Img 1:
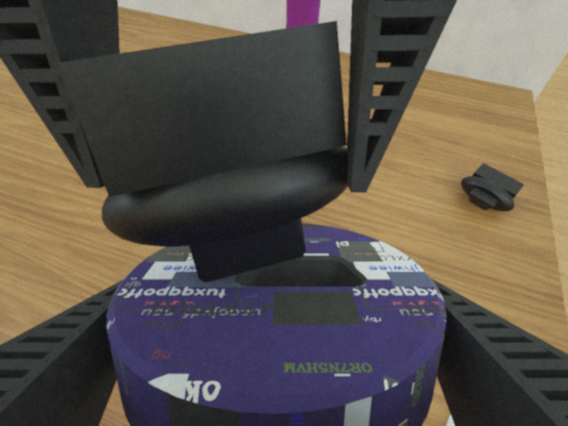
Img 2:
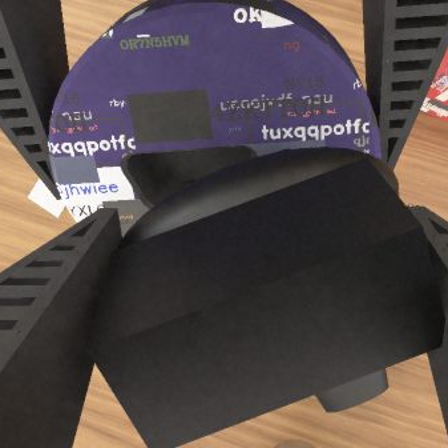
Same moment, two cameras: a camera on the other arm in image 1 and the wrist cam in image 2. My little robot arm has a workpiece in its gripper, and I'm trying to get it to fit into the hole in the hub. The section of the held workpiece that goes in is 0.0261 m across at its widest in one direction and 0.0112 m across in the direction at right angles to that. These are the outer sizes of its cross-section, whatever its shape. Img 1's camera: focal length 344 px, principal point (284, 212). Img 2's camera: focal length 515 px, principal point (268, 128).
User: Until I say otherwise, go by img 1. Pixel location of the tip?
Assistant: (251, 258)

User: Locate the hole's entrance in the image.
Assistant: (300, 269)

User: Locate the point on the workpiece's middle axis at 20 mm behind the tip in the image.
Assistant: (235, 183)

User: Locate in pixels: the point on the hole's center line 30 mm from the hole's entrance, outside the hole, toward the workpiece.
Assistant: (302, 148)

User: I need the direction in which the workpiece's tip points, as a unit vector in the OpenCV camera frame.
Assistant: [0.15, 0.90, 0.40]

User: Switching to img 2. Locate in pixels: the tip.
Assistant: (244, 186)

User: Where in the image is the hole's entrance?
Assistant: (192, 180)

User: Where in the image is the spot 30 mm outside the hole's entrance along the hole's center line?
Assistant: (169, 271)

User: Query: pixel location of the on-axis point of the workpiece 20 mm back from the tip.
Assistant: (255, 235)

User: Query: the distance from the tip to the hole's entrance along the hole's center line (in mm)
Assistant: 2.4

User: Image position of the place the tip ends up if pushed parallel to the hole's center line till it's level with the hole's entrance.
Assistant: (245, 180)

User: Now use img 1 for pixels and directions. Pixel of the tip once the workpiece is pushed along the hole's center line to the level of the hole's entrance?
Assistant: (251, 267)

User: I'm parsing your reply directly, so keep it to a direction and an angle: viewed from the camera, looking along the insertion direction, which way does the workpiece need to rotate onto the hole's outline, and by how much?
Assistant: clockwise 13.7°

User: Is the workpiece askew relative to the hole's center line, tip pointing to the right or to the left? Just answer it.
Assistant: Right

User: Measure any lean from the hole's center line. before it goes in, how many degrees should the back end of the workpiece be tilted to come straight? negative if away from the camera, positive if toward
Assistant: -4.9°

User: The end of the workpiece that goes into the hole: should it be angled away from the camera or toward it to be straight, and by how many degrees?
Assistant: Toward the camera, 4.9°

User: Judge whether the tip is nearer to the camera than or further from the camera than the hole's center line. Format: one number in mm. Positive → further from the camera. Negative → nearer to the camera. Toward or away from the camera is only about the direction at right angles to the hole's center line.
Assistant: 1.4

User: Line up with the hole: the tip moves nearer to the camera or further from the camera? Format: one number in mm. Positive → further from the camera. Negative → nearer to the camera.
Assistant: -1.4

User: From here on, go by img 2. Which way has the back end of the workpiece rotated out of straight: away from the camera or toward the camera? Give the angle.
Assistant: Toward the camera, 7.1°

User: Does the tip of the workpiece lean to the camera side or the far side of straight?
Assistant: It leans to the far side, by 7.1°.
